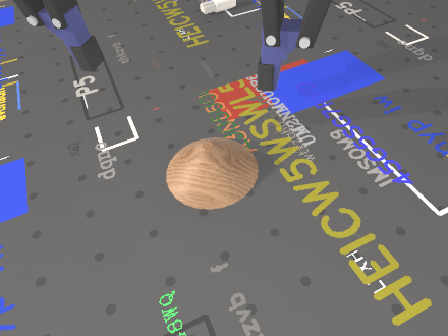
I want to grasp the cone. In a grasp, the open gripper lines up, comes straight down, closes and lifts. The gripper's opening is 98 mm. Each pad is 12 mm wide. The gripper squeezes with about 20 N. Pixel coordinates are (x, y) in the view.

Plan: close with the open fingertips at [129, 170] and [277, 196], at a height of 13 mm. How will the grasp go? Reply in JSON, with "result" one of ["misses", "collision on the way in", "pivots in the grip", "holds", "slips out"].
{"result": "slips out"}
